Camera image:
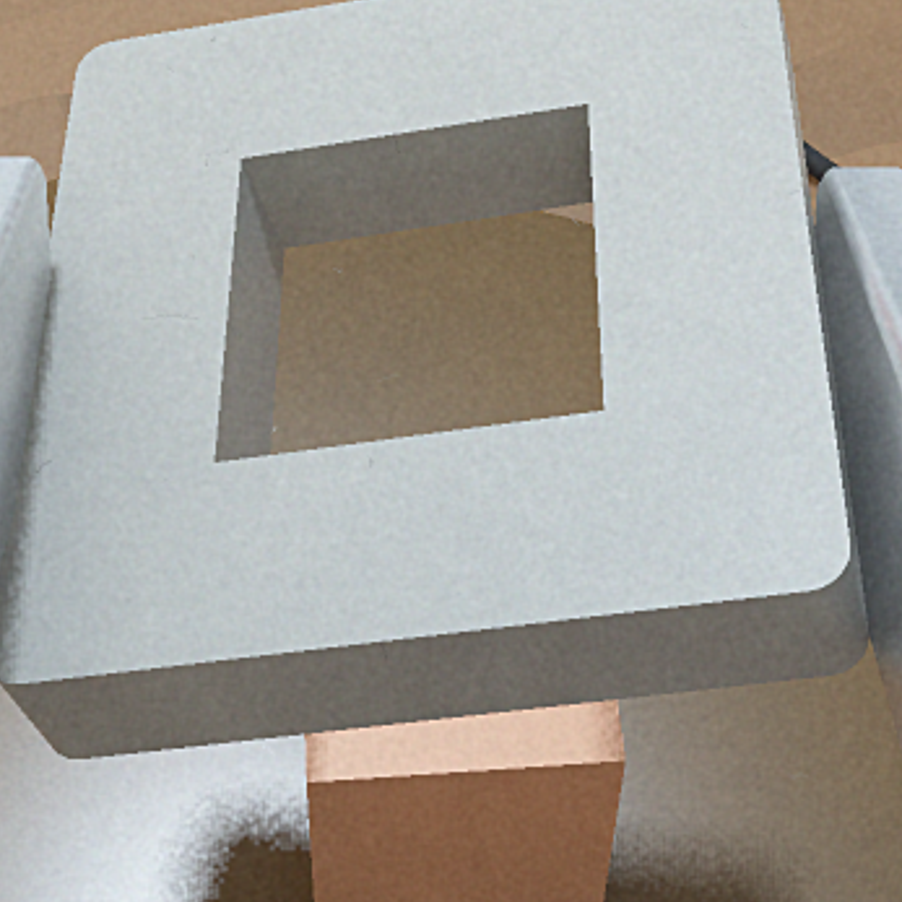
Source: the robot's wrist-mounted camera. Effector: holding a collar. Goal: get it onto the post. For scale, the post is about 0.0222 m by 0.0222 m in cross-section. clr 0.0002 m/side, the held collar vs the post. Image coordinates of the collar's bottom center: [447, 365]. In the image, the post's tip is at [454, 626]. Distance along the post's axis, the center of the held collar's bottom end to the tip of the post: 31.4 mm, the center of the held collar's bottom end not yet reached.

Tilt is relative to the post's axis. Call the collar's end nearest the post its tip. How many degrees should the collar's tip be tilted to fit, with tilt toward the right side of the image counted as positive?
-15°
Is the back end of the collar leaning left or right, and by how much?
Left, 15°
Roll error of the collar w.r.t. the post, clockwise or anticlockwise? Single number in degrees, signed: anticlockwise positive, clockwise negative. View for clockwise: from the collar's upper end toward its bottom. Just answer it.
-5
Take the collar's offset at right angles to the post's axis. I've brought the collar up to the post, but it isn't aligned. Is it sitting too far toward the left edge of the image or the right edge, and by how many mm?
The left edge, 1.0 mm
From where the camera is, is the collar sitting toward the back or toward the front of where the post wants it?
back
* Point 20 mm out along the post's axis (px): [459, 475]
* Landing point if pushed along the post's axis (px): [441, 618]
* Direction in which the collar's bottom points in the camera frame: [0.23, 0.67, 0.71]
